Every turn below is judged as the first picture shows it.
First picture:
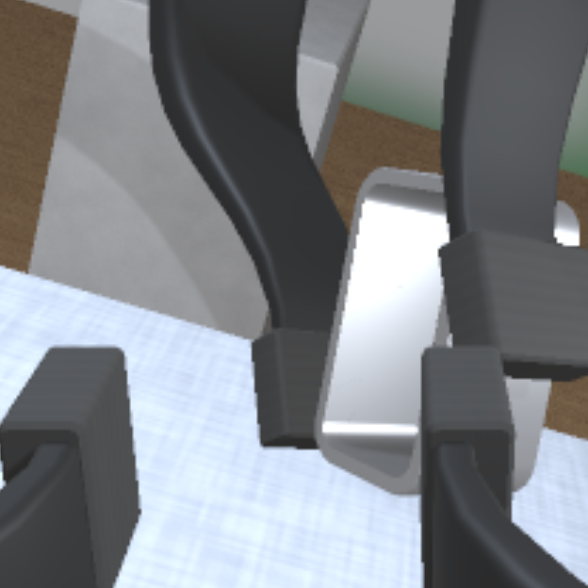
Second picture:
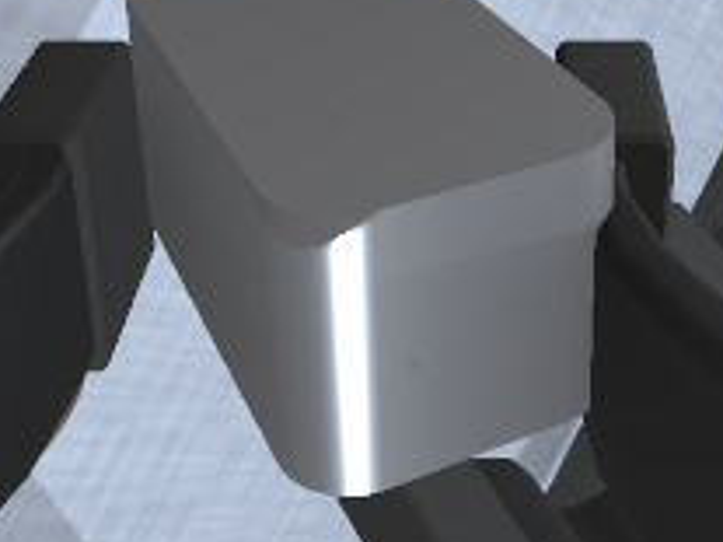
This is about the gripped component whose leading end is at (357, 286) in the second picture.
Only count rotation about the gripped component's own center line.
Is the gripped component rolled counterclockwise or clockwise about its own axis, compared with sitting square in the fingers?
clockwise
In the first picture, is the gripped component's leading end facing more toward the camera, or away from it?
toward
